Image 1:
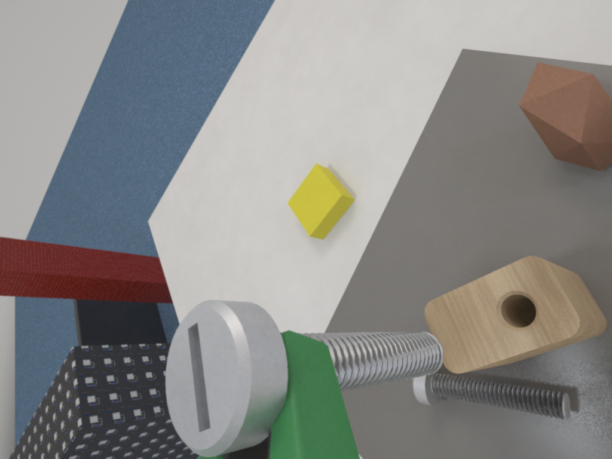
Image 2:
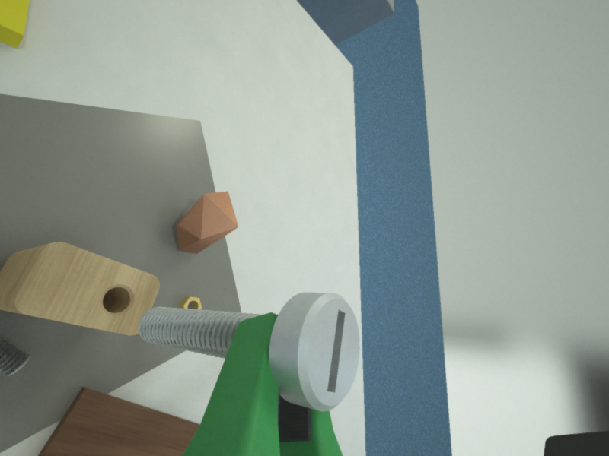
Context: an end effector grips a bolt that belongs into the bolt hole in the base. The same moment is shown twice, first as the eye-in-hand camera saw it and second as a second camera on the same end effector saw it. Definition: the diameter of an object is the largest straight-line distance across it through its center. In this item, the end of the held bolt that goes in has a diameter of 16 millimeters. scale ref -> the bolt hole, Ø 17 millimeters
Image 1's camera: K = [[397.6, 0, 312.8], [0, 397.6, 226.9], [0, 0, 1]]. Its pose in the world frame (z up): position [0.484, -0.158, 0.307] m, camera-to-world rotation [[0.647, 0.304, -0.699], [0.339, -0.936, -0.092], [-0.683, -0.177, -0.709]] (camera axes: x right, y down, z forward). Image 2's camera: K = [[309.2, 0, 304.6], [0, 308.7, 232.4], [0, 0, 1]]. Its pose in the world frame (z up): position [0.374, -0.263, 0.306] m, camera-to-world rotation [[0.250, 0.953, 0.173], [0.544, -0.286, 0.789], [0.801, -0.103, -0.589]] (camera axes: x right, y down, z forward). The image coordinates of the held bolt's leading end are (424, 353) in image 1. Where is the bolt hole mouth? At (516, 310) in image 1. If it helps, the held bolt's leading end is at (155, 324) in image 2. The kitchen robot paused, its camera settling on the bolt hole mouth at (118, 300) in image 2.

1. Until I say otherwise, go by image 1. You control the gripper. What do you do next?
Move the bolt 17.5 mm toward the top of the picture and 9.6 mm nearer to the camera. Then push it straight in.
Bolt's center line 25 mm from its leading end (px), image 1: (388, 356)
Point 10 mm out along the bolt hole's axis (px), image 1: (510, 310)
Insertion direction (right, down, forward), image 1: [0.68, 0.18, 0.71]
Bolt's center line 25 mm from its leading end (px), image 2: (186, 328)
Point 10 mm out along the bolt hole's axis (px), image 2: (125, 300)
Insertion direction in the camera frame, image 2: [-0.80, 0.10, 0.59]
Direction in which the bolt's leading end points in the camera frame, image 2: [-0.80, 0.10, 0.59]
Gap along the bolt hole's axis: 83.4 mm
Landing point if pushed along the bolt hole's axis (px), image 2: (84, 314)
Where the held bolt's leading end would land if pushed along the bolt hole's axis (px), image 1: (501, 345)
